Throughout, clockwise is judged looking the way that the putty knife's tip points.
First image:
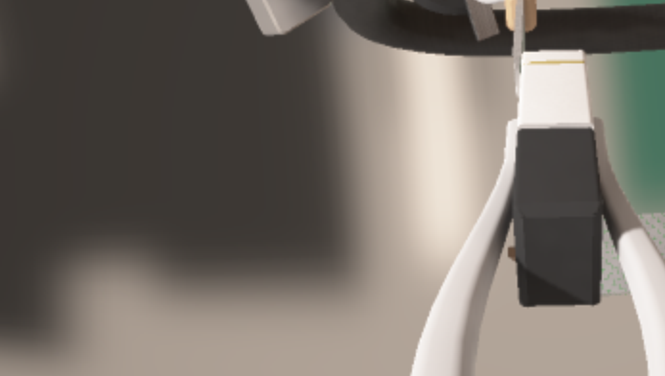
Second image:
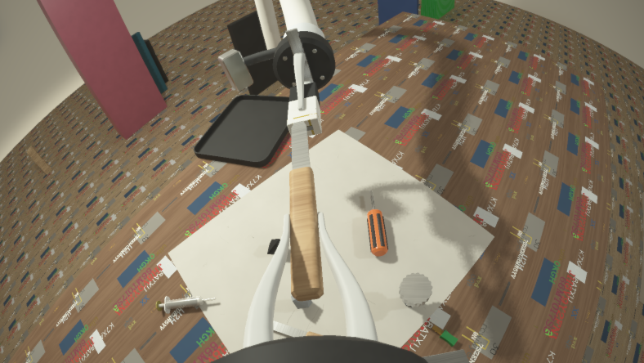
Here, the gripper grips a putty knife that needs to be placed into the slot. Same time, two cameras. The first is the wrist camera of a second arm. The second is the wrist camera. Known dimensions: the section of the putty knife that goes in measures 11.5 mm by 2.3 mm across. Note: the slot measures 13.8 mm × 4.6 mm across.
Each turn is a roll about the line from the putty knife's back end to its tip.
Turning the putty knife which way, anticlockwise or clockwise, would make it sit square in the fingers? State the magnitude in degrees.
clockwise, 12 degrees
